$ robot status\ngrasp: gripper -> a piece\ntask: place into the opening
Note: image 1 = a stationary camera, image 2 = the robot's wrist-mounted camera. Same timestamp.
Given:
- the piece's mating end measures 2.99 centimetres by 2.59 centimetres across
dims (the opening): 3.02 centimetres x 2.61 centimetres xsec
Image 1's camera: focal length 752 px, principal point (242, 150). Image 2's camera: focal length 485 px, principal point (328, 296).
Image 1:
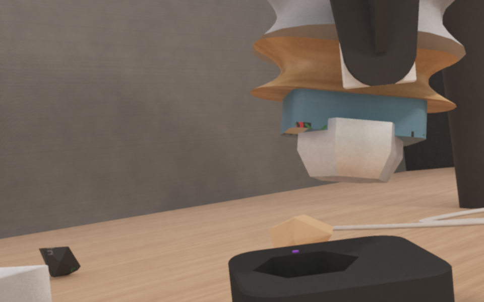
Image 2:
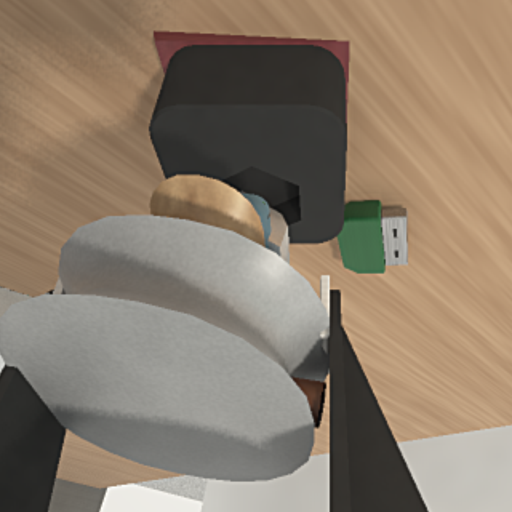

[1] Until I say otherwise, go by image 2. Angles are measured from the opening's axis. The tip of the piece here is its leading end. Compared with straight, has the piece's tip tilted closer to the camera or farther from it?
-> Farther from the camera.
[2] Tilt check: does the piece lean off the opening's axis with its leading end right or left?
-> right
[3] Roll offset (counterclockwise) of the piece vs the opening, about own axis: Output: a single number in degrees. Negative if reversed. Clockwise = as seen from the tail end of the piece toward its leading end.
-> 0.0
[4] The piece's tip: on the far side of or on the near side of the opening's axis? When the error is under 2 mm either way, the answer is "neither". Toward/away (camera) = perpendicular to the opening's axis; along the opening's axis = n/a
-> near side
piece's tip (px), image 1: (348, 179)
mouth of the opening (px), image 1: (306, 263)
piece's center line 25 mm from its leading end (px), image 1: (353, 91)
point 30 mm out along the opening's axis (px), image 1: (295, 156)
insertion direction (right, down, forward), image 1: [0.10, 0.99, 0.08]
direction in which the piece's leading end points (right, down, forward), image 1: [-0.07, 0.99, -0.11]
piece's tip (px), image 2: (246, 226)
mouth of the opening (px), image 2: (258, 203)
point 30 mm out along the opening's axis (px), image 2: (249, 283)
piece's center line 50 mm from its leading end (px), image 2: (171, 385)
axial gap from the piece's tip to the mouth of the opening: 22.0 mm
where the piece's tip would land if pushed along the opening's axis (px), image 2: (253, 168)
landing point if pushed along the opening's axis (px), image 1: (356, 257)
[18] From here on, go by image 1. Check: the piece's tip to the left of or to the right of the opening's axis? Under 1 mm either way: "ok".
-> right
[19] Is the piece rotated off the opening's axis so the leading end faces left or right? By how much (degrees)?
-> left, 8.6 degrees
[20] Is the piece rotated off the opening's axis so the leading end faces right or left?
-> left
